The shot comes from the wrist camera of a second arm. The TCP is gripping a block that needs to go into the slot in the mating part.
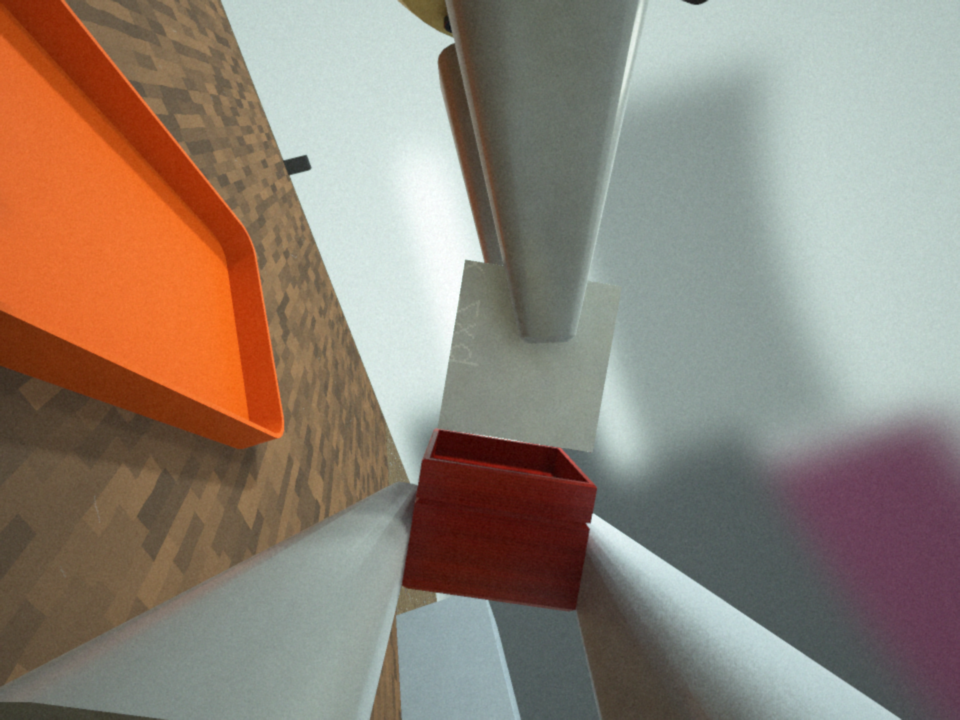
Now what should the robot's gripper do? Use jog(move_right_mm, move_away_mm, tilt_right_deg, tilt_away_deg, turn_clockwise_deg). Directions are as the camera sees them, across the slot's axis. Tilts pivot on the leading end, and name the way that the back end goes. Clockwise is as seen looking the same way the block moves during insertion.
jog(-0.2, 0.0, 0, 0, 0)
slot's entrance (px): (503, 452)
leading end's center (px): (508, 426)
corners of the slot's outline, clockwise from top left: (438, 429), (558, 448), (589, 482), (429, 458)
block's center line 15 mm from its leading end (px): (520, 356)
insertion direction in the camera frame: [-0.16, 0.99, 0.04]
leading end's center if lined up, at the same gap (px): (507, 426)
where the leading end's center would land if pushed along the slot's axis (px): (504, 452)
